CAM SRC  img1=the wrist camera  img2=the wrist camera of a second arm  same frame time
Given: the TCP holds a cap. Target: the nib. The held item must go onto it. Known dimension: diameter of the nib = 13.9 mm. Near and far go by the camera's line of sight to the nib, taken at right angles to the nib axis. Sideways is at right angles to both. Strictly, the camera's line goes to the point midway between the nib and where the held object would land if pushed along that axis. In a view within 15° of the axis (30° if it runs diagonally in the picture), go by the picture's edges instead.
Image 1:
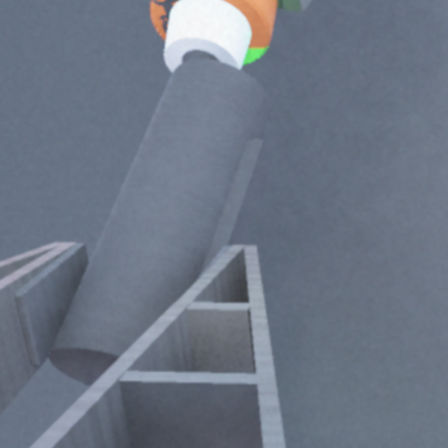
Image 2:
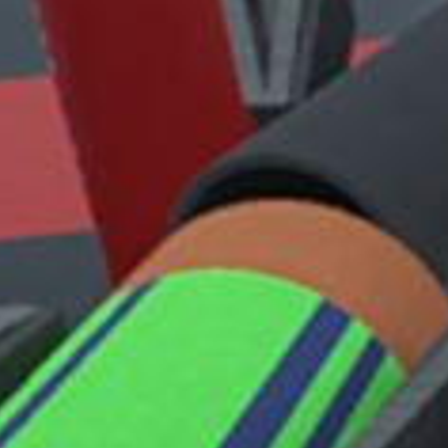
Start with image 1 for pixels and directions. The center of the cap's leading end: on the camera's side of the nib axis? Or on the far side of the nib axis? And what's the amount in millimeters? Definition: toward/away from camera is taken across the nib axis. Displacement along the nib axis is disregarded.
2.0 mm to the camera's side

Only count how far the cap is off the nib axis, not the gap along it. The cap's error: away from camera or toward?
Toward the camera.

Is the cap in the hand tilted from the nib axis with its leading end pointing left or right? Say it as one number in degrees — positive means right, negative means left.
7

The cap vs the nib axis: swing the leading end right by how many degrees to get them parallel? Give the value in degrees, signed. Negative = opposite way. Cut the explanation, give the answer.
-7
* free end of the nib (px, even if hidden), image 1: (195, 90)
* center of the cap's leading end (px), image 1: (222, 95)
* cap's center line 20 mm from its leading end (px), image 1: (185, 191)
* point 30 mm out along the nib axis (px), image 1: (160, 240)
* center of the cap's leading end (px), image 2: (287, 270)
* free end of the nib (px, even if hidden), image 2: (353, 277)
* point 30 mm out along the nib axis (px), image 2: (438, 153)
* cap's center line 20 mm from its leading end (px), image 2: (386, 183)
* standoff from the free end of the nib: 1.2 mm
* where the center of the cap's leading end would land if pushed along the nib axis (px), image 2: (282, 276)
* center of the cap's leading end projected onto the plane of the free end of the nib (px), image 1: (223, 90)

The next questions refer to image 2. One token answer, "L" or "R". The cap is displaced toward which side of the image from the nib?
L

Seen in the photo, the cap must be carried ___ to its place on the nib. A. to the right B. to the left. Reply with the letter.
A
